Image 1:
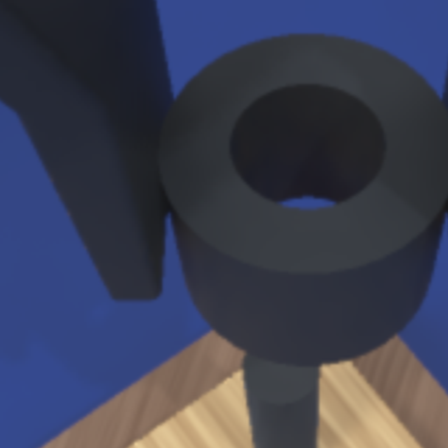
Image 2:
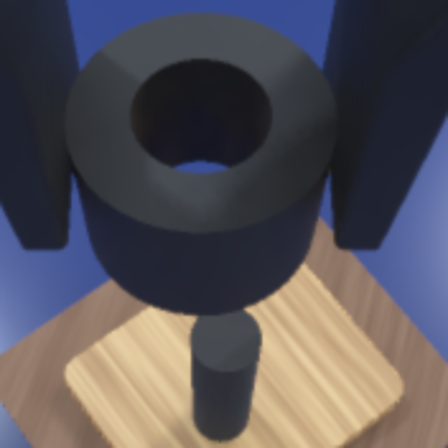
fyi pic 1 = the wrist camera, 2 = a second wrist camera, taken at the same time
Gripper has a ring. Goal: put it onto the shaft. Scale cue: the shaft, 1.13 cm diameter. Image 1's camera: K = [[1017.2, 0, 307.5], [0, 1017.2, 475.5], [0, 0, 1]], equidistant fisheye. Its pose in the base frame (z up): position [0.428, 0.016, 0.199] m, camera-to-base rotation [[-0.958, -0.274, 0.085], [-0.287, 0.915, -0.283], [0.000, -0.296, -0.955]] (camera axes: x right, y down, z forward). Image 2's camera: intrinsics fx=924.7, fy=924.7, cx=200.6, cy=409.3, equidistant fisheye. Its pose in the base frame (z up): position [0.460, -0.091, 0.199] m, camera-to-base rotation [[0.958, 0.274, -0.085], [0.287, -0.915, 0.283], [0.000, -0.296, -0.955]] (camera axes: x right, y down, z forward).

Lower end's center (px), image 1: [307, 252]
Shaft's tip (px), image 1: [280, 367]
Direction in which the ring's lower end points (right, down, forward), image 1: [0.00, 0.30, 0.96]
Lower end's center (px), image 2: [201, 212]
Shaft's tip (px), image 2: [226, 338]
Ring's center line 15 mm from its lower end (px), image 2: [201, 143]
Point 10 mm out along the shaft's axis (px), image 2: [227, 312]
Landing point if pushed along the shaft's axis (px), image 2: [201, 326]
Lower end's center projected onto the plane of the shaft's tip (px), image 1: [307, 379]
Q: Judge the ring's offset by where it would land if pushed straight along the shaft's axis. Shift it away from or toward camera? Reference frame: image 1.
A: Away
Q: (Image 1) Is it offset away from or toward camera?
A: Toward
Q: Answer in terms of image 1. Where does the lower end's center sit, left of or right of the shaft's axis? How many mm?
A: 3.8 mm right
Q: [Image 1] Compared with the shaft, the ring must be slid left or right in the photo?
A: Left
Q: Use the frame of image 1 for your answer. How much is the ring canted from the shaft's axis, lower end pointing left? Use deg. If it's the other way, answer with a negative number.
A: 0
